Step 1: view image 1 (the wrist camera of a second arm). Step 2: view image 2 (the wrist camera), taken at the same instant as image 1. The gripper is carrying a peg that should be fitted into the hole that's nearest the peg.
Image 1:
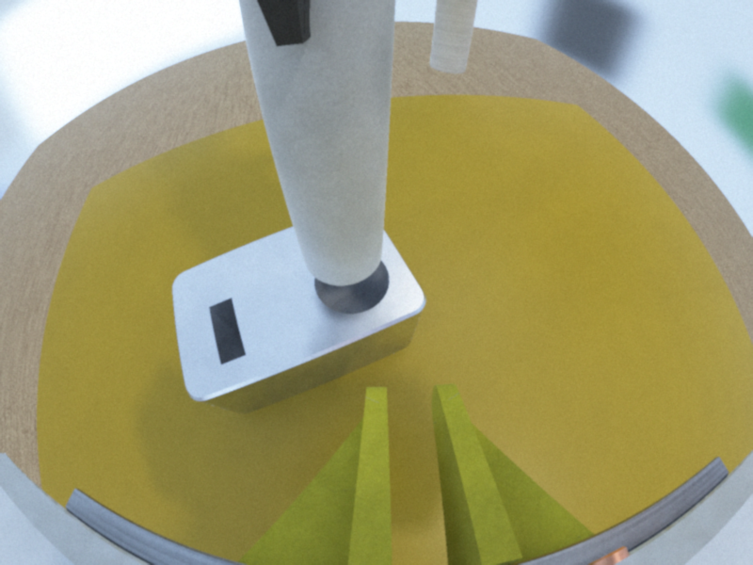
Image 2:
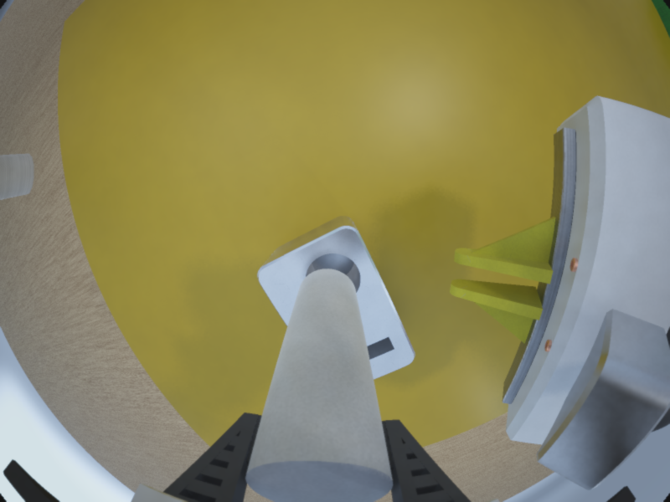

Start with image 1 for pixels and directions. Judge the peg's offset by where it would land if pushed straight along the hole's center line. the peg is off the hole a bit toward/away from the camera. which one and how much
away, 3.7 mm
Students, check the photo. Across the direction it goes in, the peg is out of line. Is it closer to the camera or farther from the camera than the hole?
Farther
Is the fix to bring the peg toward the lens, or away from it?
Toward the lens, 3.7 mm.
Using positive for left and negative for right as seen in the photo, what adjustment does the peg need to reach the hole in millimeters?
-2.3 mm
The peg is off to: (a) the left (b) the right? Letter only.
a
